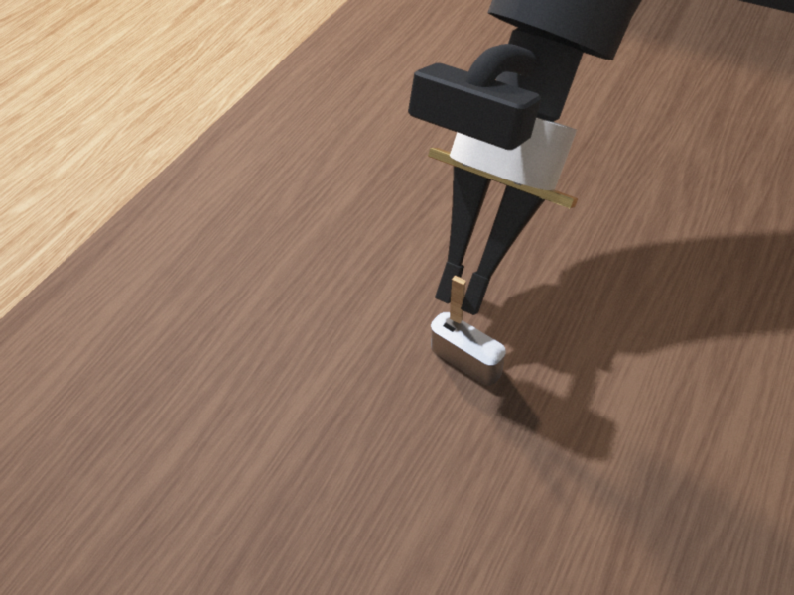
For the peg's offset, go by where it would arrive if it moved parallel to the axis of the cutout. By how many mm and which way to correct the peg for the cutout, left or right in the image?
4.1 mm left
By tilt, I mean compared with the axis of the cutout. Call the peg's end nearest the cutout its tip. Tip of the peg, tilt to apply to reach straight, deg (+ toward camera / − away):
3°
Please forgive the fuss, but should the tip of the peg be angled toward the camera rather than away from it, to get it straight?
Yes
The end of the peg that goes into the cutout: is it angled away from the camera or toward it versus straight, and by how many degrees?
Away from the camera, 3°
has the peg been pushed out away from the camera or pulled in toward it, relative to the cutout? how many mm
pushed out away from the camera, 5.7 mm
